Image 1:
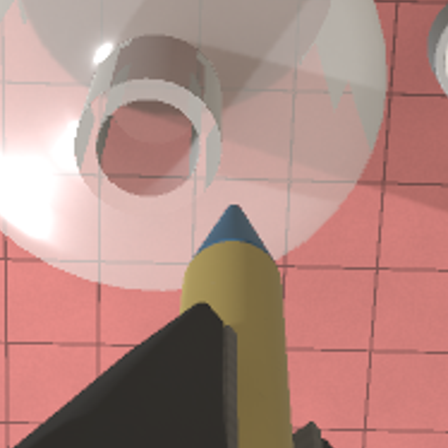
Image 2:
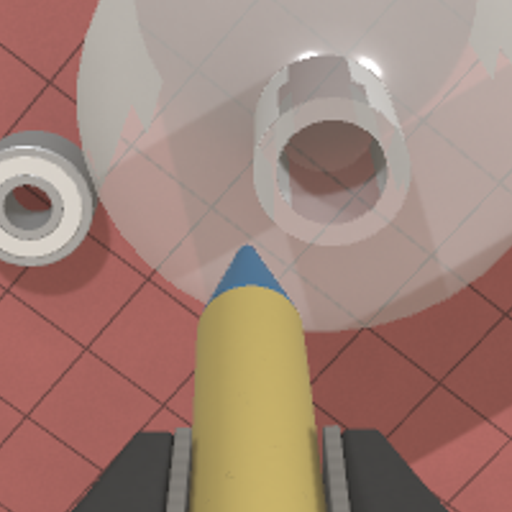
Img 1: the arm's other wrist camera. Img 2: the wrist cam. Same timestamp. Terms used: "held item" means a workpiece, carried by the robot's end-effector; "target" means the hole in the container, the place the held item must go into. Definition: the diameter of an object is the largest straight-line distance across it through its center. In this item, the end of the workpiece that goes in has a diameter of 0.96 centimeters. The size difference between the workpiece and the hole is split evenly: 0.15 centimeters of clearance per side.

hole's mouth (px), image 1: [147, 148]
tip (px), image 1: [234, 211]
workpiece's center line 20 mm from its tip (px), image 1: [232, 303]
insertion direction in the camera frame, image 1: [-0.02, -0.23, 0.97]
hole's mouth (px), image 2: [332, 172]
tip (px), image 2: [246, 253]
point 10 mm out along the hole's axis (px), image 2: [337, 209]
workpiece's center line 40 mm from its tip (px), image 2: [257, 498]
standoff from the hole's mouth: 8.6 mm
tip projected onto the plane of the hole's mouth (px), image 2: [248, 219]
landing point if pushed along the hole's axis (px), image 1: [233, 178]
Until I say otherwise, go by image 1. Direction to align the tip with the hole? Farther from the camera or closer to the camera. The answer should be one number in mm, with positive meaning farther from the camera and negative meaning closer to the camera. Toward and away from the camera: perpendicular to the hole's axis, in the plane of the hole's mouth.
-3.4
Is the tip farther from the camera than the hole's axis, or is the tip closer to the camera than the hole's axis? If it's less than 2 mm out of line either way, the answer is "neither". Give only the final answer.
farther
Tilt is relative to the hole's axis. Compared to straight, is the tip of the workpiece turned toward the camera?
No
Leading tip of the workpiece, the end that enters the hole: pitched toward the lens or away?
Away
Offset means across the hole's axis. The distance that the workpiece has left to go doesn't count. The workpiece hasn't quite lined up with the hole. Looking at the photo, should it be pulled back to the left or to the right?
It should be pulled back to the left.
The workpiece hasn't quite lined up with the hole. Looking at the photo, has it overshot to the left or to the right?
It has overshot to the right.
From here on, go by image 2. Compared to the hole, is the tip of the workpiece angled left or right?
Left.
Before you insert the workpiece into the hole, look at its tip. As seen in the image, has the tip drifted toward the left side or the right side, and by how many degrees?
The left side, 2.1 degrees
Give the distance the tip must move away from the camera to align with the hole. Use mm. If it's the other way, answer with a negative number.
-5.2
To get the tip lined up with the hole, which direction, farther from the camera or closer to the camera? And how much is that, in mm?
closer, 5.2 mm
